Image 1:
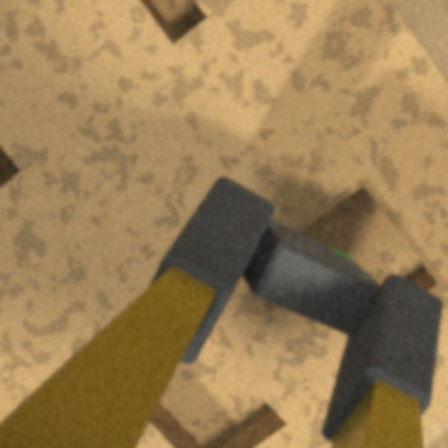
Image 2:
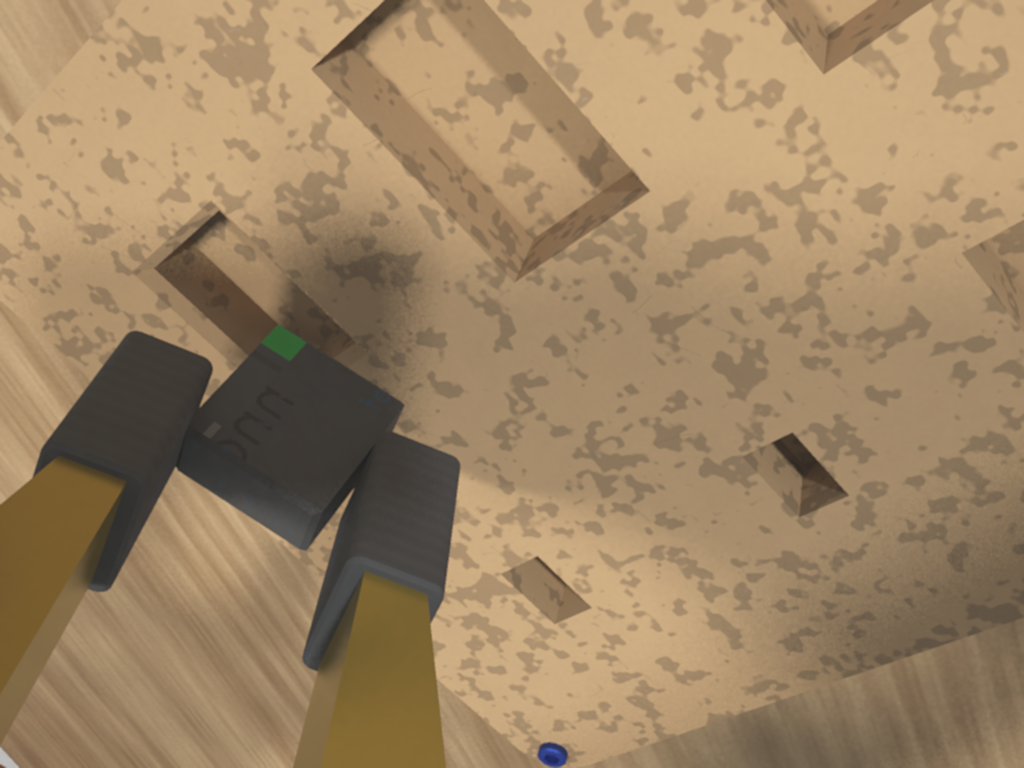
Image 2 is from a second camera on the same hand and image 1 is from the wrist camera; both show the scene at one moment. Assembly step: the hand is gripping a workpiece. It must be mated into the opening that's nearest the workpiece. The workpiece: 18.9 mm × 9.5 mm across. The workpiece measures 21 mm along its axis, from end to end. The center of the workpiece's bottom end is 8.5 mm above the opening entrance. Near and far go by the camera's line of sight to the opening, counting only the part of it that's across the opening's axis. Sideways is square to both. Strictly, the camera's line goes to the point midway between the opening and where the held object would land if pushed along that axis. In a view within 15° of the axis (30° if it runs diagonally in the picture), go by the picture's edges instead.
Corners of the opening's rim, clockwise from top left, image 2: (147,275), (213,216), (351,349), (282,398)
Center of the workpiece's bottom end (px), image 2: (336,382)
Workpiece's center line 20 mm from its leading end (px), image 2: (247,488)
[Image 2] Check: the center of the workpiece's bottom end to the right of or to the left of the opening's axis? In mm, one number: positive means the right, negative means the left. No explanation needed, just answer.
+14
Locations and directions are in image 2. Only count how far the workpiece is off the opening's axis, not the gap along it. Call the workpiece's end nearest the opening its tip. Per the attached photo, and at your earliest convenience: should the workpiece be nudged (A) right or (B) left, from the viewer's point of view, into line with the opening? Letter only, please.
B
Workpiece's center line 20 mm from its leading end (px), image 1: (319,291)
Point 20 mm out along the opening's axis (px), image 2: (182,403)
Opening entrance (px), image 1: (369,262)
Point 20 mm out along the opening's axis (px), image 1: (381,302)
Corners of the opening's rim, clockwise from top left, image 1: (296,237), (363,187), (439,286), (375,333)
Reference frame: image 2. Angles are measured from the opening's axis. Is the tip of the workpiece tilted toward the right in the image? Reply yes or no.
yes
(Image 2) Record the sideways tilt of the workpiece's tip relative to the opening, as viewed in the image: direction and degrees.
Right, 7°
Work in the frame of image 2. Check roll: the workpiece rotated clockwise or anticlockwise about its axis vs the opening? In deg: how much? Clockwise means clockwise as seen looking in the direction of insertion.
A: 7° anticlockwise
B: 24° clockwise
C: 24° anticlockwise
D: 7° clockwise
C
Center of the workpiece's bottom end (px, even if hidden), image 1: (291,257)
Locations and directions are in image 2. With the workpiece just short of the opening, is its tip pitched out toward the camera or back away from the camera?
Out toward the camera
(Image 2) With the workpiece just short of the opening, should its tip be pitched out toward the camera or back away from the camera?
Back away from the camera
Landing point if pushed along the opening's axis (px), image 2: (358,344)
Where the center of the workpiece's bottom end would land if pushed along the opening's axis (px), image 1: (290,242)
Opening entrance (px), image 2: (249,312)
